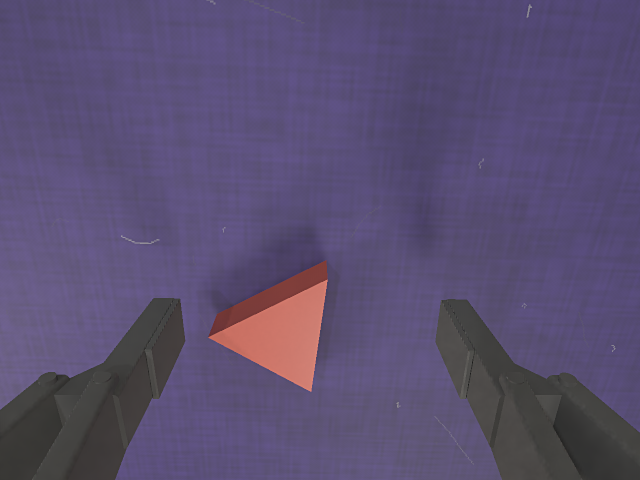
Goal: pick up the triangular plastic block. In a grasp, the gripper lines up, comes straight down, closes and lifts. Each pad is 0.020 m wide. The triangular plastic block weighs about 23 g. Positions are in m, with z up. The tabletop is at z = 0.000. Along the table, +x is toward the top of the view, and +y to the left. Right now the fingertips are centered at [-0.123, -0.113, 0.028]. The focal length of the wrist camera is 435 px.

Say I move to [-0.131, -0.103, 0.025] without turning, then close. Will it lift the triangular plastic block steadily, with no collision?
No

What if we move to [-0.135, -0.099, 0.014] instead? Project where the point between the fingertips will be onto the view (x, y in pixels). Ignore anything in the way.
[277, 326]

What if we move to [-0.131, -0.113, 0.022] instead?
[311, 329]

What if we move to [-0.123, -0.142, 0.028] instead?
[382, 319]

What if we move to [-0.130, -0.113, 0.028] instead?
[311, 336]

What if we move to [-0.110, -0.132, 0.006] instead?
[353, 267]
